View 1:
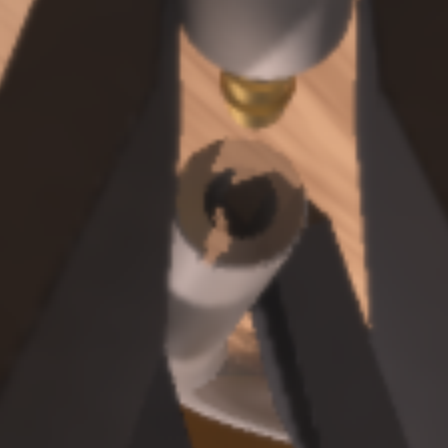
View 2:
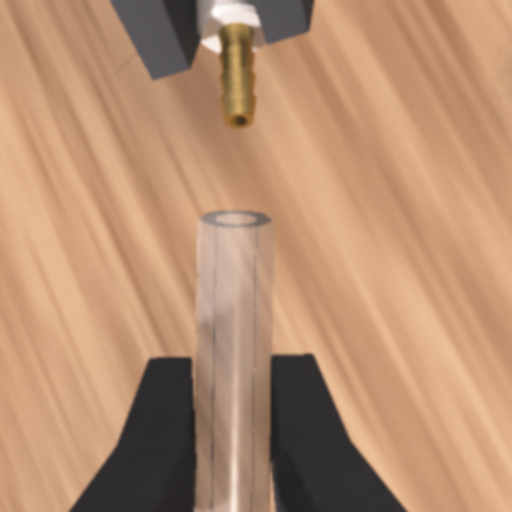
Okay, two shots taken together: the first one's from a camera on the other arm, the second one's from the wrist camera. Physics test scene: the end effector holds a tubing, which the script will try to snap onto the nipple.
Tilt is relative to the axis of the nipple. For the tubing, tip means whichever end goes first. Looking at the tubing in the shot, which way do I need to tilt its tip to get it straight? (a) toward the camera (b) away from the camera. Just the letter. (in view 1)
b

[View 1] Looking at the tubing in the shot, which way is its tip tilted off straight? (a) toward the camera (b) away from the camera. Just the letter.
a

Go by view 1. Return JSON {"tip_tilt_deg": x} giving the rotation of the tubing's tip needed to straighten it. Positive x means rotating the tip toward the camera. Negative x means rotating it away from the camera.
{"tip_tilt_deg": -9}

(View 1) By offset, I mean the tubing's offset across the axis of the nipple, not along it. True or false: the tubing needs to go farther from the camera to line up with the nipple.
True

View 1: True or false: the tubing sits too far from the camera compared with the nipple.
False

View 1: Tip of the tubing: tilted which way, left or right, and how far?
7° to the right
